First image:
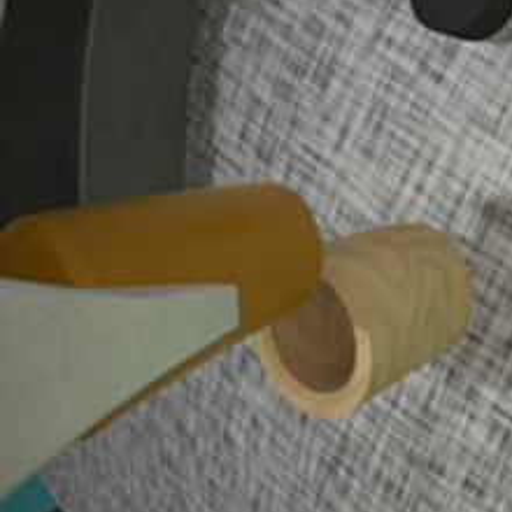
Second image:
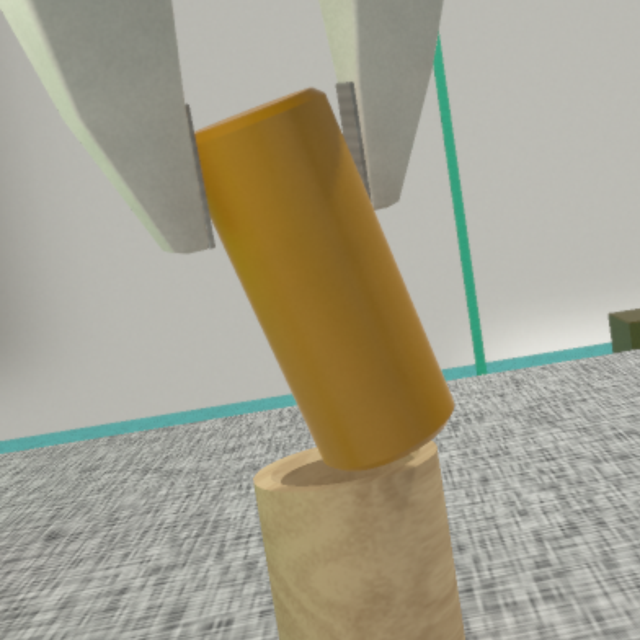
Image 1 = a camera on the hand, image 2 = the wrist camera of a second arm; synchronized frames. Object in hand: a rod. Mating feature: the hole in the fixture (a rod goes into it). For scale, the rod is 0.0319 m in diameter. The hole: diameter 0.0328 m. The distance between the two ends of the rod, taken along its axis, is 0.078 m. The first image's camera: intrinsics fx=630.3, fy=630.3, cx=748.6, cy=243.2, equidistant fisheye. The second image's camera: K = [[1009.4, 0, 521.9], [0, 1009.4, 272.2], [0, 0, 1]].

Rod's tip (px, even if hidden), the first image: (270, 247)
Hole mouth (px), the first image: (305, 336)
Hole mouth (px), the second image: (346, 461)
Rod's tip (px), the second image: (392, 436)
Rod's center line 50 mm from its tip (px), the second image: (303, 236)
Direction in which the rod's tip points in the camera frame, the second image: [0.34, 0.90, 0.27]
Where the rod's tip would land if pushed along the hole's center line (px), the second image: (398, 475)
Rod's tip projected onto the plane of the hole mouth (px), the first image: (295, 242)

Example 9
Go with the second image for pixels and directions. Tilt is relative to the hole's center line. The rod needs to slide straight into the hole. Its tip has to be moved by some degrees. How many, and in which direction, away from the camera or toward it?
8 degrees, toward the camera.

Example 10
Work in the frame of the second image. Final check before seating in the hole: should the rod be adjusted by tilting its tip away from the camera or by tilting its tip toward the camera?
It should be adjusted by tilting its tip 8° toward the camera.

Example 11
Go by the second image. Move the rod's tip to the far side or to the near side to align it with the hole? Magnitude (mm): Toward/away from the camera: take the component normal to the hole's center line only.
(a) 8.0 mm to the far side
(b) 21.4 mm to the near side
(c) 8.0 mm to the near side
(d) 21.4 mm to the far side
d

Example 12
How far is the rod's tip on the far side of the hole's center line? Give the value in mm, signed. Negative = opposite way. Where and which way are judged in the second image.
-21.4

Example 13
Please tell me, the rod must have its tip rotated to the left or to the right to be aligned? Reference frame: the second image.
To the left.

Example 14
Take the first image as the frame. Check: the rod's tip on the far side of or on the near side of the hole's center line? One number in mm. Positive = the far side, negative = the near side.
-6.6

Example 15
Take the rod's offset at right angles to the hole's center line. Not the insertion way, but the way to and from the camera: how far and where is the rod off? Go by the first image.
6.6 mm too close to the camera
